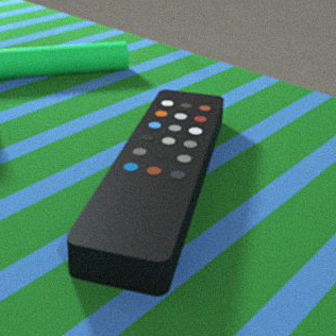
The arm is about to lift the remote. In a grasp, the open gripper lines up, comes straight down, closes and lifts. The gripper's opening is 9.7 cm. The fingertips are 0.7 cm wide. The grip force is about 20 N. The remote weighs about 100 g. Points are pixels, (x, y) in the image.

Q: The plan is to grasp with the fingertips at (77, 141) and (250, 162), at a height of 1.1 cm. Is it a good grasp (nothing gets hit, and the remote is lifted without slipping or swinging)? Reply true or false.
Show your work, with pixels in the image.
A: Way in: clear.
The fingers overlap it by 0.6 cm from their tips.
Width at the pads: 4.3 cm
Once gripped, the pads press on it head-on.
Weight: about 100 g
Center of mass: (163, 165), 1.1 cm horizontally from the middle of where it's gripped
The pads can hold that.
Answer: true
